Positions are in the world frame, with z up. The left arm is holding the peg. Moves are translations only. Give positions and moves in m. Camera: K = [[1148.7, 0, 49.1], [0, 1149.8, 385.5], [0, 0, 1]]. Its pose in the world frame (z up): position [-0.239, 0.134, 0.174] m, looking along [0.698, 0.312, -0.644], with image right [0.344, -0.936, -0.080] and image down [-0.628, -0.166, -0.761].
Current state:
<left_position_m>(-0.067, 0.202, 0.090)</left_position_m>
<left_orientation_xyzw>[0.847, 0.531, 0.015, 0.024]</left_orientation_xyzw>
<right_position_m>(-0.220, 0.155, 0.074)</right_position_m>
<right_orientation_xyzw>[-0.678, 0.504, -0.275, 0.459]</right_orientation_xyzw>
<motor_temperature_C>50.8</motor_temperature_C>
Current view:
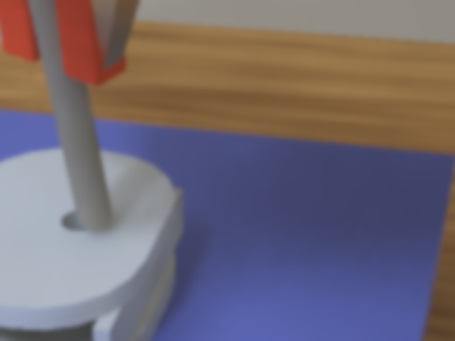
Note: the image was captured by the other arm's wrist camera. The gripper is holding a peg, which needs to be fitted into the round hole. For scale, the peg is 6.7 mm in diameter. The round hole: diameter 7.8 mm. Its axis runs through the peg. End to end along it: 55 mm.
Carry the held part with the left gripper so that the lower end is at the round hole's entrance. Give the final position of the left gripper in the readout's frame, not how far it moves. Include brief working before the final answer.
Now at (-0.067, 0.202, 0.090)
Move by (0.002, 0.004, -0.003)
x: -0.067 + 0.002 = -0.065
y: 0.202 + 0.004 = 0.206
z: 0.090 - 0.003 = 0.087
=> (-0.065, 0.206, 0.087)
